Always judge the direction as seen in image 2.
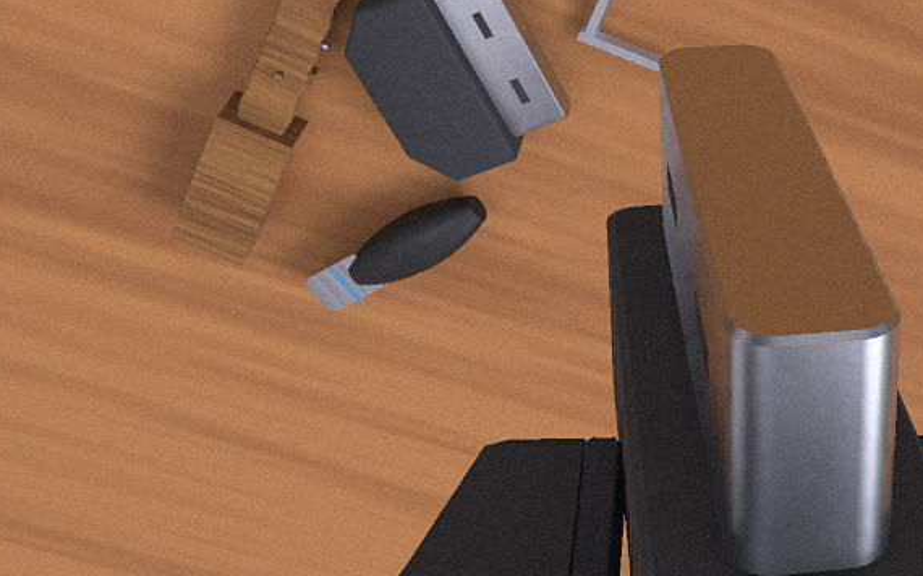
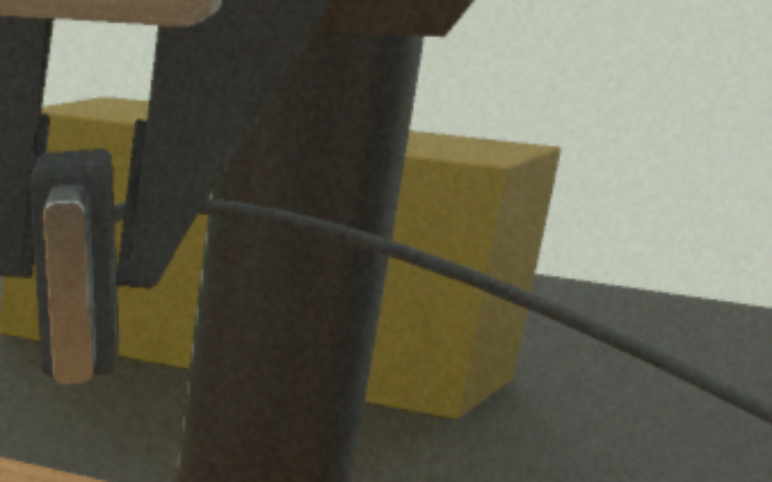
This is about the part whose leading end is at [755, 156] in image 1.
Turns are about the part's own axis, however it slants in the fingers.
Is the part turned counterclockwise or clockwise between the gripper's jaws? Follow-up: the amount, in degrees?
counterclockwise, 9°
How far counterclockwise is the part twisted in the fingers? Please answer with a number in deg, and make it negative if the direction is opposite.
9
